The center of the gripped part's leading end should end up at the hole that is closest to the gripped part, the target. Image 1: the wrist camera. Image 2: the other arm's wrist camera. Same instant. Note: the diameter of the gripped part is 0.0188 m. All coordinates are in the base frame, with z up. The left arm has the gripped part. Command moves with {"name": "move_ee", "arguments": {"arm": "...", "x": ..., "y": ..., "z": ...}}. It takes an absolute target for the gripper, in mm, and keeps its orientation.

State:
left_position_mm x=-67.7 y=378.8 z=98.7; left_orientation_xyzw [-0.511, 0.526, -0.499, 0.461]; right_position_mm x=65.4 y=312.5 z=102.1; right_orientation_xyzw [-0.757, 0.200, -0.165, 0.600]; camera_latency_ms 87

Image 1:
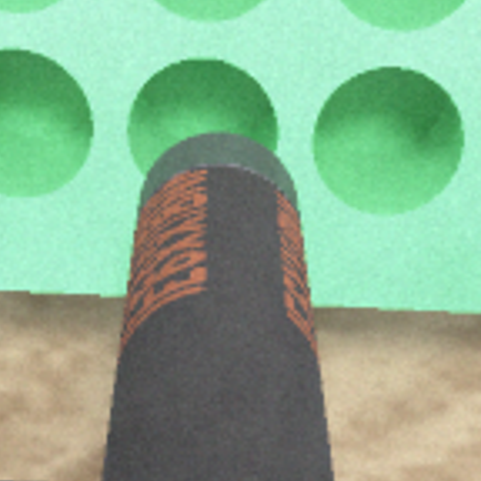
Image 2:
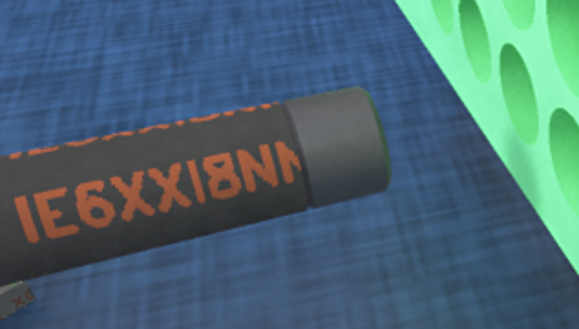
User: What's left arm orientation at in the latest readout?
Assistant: [-0.511, 0.526, -0.499, 0.461]
